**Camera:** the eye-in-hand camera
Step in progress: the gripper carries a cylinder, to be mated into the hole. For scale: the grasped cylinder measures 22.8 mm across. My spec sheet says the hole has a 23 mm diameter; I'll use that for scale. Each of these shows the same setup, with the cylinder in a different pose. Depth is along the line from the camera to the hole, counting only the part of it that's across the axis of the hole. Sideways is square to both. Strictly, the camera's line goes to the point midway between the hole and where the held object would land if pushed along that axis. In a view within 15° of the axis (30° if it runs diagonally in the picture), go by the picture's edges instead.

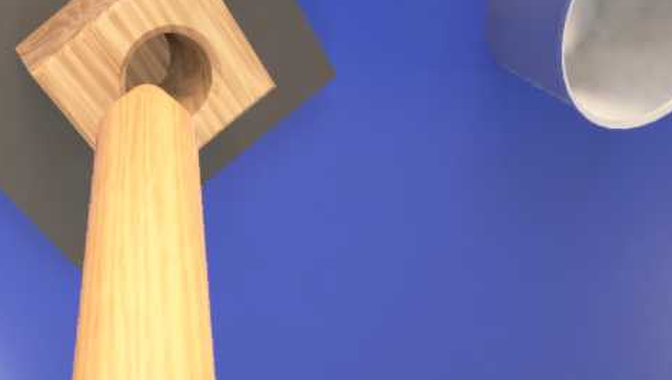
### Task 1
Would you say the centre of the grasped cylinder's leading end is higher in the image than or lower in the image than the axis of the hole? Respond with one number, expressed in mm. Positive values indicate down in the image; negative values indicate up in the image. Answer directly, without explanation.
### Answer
+4.0
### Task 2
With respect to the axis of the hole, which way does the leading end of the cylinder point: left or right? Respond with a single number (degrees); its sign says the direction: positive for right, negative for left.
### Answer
+14
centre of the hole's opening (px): (171, 81)

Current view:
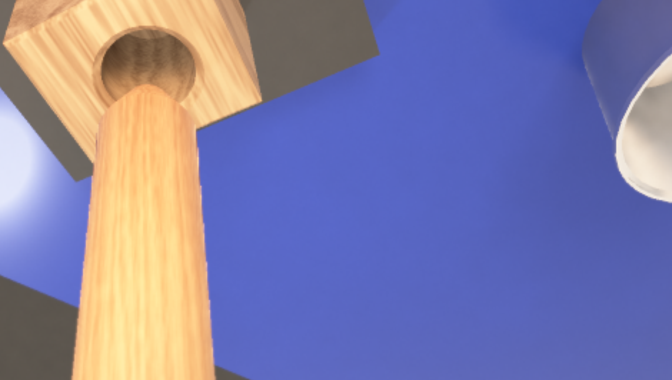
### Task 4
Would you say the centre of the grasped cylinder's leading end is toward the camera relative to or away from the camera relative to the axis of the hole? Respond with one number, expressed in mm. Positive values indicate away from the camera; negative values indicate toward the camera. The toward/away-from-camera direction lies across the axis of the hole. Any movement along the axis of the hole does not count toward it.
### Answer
+5.5
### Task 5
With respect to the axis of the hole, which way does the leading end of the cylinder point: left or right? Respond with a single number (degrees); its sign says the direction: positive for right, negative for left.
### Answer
0
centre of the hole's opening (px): (148, 78)

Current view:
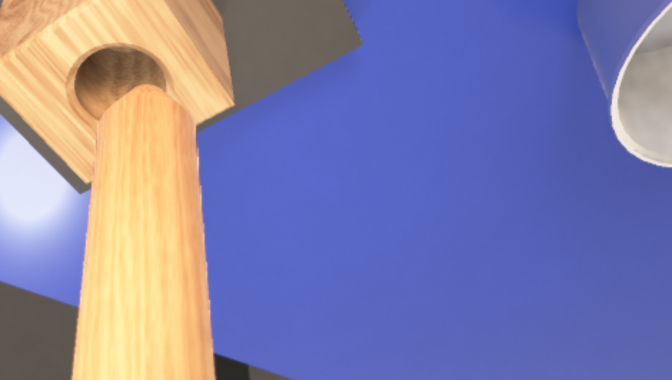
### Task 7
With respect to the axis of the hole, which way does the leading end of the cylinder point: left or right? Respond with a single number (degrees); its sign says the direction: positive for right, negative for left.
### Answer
0
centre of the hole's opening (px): (120, 92)

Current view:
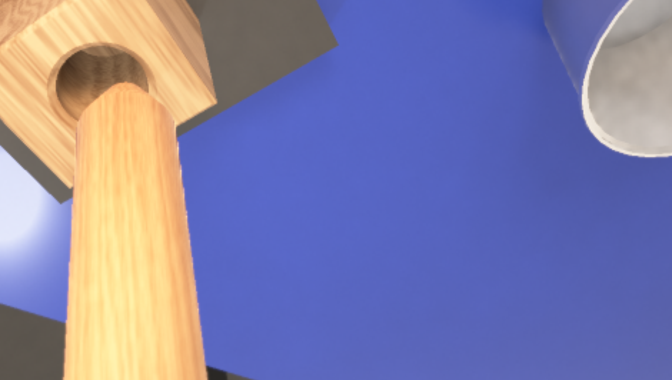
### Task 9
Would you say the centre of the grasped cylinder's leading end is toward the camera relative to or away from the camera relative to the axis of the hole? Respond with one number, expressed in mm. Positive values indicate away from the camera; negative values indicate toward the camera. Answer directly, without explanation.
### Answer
-0.2
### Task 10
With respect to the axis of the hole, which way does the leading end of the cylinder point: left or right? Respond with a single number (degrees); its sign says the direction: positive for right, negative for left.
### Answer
0
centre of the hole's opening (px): (102, 93)

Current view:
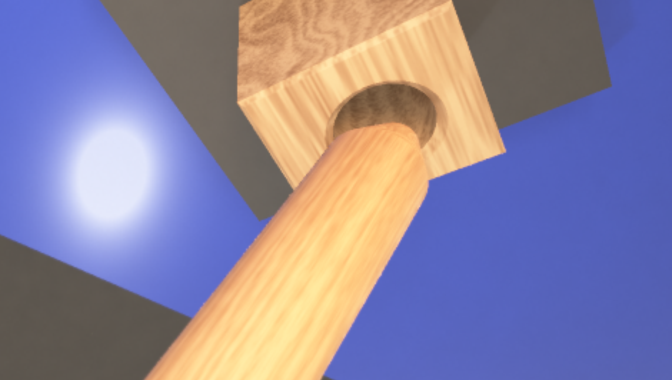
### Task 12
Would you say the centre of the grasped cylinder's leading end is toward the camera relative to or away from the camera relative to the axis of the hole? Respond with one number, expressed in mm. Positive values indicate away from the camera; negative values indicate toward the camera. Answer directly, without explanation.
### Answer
+1.3
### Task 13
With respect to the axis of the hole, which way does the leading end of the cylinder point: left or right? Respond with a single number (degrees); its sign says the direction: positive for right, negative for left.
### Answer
+26
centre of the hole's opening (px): (385, 132)

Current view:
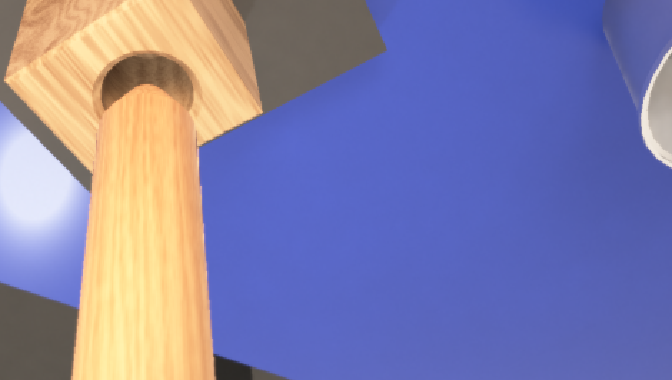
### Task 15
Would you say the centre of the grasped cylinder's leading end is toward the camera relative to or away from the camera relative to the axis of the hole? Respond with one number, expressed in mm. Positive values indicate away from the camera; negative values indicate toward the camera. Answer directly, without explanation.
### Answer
0.0
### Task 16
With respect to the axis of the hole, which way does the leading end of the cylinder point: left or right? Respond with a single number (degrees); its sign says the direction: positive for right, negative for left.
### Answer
0
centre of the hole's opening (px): (147, 100)

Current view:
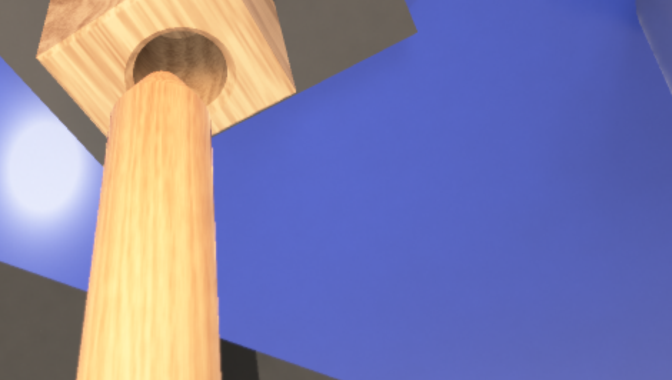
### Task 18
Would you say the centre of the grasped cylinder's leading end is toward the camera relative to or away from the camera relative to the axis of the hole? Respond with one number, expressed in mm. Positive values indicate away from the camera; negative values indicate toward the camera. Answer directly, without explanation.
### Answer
+0.8
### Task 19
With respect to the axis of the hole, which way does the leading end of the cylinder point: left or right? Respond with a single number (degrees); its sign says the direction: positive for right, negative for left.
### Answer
+1
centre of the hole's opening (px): (180, 78)

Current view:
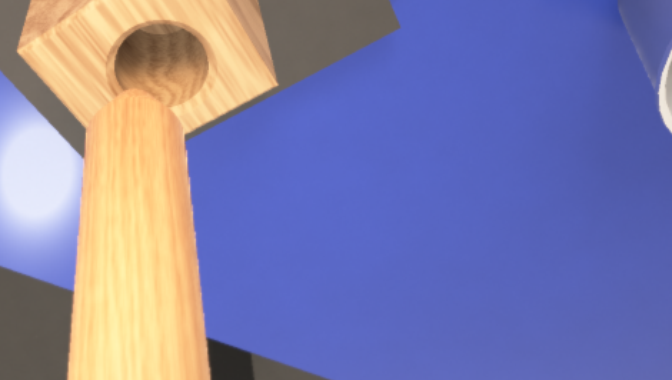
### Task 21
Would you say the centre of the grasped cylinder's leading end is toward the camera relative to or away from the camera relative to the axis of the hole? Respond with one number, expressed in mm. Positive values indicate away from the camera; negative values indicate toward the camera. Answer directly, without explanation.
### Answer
+7.2
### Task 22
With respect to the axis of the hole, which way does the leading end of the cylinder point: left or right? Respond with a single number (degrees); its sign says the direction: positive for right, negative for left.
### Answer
-2
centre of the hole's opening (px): (161, 72)
